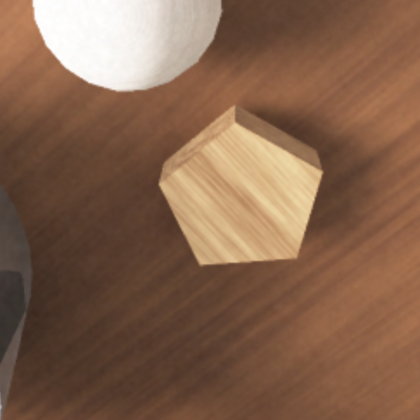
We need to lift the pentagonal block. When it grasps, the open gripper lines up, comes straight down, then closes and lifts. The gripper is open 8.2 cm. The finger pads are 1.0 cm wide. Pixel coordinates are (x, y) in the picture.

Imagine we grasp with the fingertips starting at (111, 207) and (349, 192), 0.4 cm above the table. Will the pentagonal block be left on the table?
No.
